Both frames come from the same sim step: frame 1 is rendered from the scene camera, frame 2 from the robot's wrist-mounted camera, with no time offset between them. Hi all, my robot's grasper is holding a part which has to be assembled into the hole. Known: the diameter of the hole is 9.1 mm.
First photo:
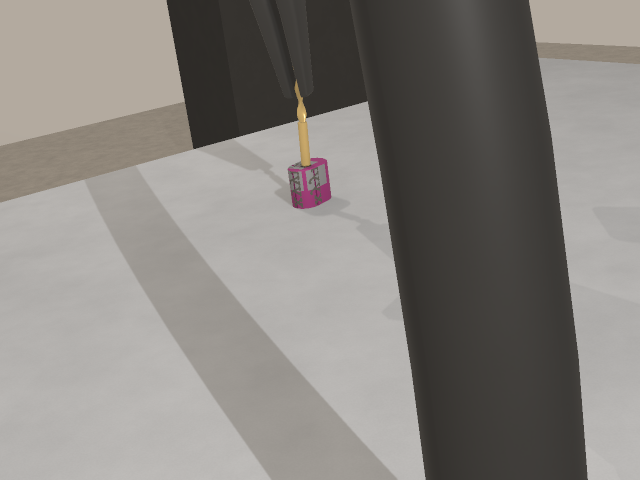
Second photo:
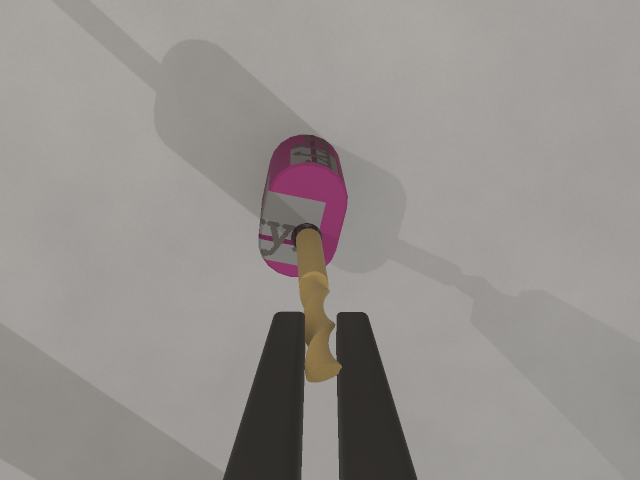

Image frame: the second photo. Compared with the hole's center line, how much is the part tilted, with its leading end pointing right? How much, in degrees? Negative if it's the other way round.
-1
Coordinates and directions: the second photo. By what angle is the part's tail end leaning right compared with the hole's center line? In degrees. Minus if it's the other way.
1
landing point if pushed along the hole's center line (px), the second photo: (308, 239)
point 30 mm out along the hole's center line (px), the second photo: (309, 282)
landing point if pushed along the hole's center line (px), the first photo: (306, 165)
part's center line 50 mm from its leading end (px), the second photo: (316, 311)
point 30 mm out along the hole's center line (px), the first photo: (301, 128)
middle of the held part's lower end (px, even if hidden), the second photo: (308, 239)
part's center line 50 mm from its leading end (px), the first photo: (300, 102)
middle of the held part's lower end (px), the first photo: (306, 165)
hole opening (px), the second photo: (306, 237)
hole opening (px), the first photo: (305, 165)
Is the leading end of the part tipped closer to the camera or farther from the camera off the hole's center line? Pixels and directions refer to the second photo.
farther
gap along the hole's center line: 0.3 mm
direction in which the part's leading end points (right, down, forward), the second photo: [-0.05, -0.33, 0.94]
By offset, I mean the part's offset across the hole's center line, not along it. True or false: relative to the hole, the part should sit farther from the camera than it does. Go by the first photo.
True
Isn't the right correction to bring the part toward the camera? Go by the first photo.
No
